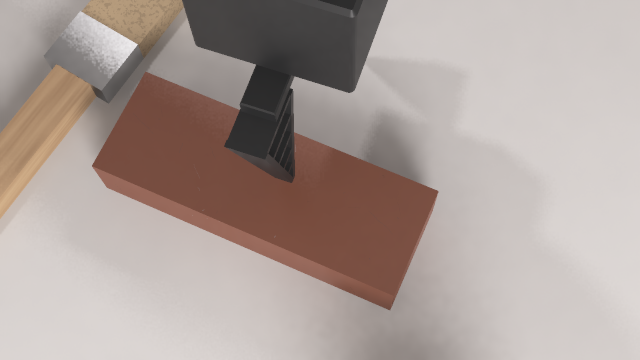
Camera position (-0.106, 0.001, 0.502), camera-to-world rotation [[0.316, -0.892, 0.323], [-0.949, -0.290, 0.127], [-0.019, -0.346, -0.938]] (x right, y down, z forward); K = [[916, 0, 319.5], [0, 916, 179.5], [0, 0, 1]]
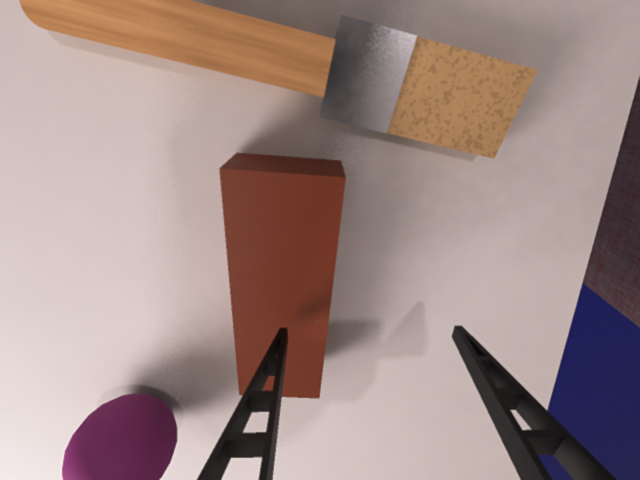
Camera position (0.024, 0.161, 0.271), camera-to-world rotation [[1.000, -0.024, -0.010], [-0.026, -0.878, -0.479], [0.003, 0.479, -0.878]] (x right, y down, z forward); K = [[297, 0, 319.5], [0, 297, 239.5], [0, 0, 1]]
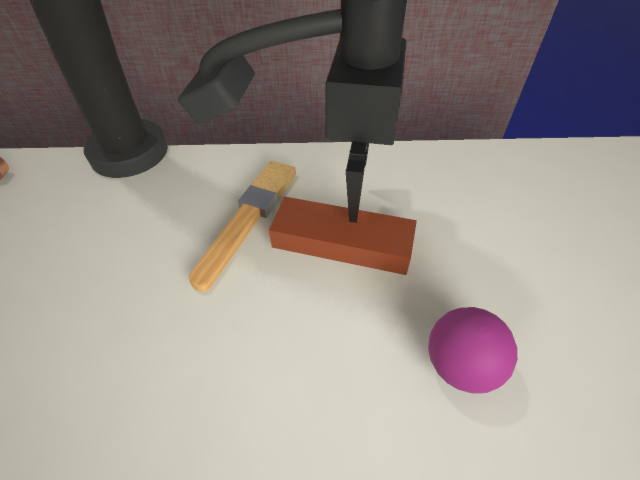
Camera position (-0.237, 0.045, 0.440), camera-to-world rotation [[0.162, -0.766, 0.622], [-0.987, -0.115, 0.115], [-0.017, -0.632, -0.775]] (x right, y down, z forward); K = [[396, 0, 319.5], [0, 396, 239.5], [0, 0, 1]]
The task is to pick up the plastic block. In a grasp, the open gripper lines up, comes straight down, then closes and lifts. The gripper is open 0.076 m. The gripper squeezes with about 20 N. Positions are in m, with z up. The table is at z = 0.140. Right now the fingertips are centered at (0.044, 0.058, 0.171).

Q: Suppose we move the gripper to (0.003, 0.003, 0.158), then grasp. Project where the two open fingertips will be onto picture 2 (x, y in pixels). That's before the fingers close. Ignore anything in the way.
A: (227, 384) and (356, 383)

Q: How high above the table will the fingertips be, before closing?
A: 0.018 m

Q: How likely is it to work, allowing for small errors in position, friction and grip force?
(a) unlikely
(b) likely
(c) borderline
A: b
